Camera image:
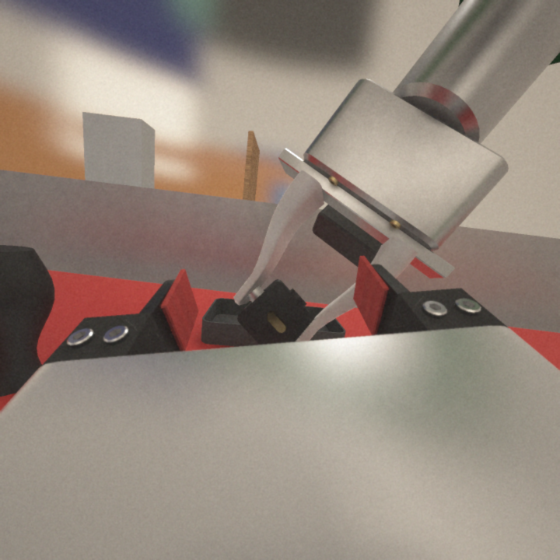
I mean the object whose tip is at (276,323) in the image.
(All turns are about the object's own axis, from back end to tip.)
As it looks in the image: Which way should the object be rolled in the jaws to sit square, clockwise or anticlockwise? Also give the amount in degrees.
8° anticlockwise
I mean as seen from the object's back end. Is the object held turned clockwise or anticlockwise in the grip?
anticlockwise
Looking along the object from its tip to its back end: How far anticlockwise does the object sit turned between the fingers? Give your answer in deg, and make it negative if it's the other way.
-8
